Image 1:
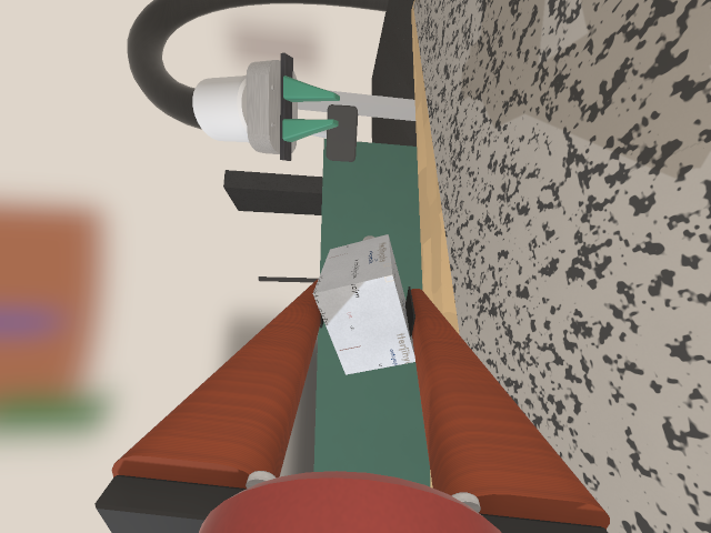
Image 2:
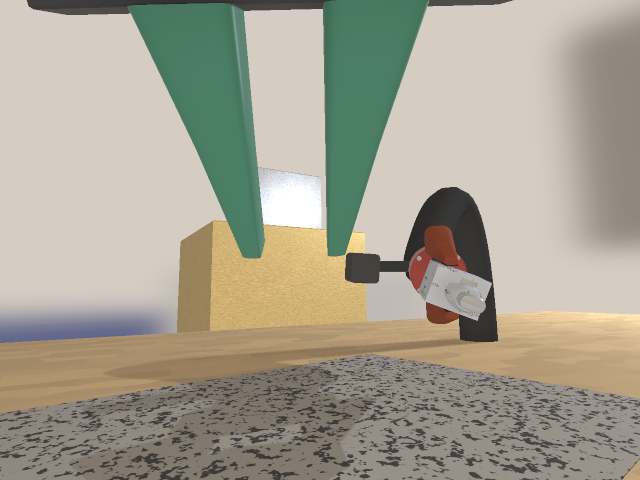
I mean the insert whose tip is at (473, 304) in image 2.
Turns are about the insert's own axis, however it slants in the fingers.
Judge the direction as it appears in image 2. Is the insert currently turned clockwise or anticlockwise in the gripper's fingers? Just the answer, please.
clockwise

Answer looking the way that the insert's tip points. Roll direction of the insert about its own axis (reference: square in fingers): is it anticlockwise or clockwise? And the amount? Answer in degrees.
anticlockwise, 21°
